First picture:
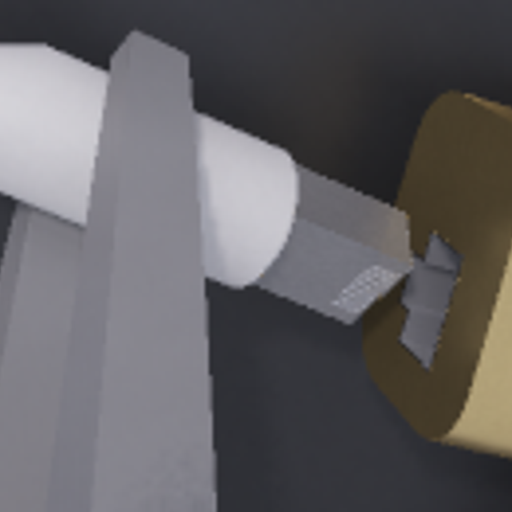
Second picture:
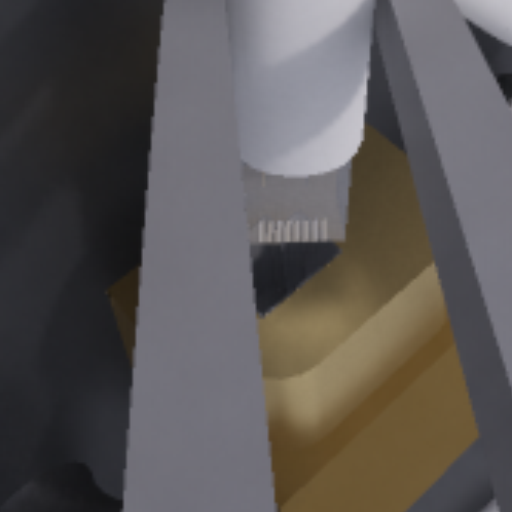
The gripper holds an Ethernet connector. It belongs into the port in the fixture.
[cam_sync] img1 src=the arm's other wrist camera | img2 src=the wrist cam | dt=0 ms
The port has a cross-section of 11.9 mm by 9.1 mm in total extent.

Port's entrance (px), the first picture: (431, 299)
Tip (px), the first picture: (380, 269)
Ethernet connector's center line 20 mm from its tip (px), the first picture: (222, 202)
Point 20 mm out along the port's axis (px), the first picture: (268, 257)
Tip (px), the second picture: (288, 218)
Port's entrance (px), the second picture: (281, 262)
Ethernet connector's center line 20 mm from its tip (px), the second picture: (293, 94)
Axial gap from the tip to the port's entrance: 7 mm
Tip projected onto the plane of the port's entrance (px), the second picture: (292, 252)
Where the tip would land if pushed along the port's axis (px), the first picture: (435, 283)
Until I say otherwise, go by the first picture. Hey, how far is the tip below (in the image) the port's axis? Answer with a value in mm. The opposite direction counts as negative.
-2
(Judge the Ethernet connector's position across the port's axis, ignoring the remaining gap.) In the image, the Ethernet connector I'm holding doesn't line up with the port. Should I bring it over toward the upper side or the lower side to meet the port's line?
lower
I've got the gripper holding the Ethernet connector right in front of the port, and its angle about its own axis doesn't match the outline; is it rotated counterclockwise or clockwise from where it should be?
It's rotated 36° clockwise from where it should be.
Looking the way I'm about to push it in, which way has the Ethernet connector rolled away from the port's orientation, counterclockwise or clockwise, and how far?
Clockwise, 36°.
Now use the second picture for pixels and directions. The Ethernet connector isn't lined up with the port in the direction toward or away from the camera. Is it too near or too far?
Too far
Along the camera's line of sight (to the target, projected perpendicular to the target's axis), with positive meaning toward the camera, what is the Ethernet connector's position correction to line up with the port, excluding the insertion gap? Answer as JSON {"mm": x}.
{"mm": 1}
